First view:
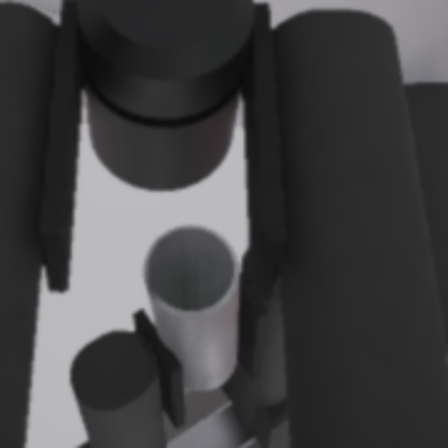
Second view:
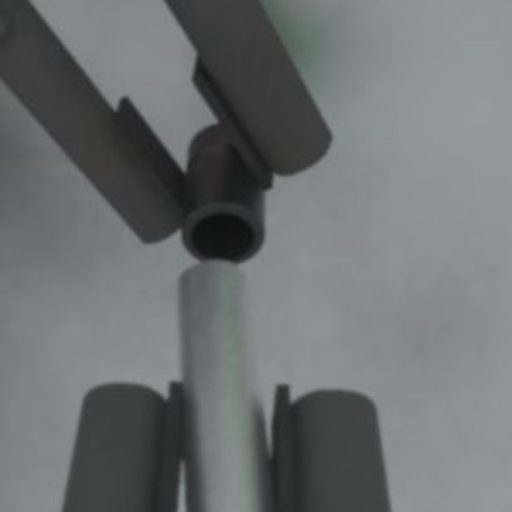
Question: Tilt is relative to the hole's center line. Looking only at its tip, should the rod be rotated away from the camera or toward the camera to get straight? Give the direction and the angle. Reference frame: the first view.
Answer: Away from the camera, 3°
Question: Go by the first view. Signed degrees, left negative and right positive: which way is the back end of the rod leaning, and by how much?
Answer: +4°
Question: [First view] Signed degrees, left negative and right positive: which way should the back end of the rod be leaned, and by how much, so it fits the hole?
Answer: -4°
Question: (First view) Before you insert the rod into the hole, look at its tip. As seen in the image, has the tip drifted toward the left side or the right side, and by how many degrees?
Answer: The left side, 4 degrees
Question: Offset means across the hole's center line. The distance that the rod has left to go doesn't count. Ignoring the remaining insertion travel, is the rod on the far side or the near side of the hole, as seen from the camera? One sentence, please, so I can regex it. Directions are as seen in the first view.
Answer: It is on the near side.
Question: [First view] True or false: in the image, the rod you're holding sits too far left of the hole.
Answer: False
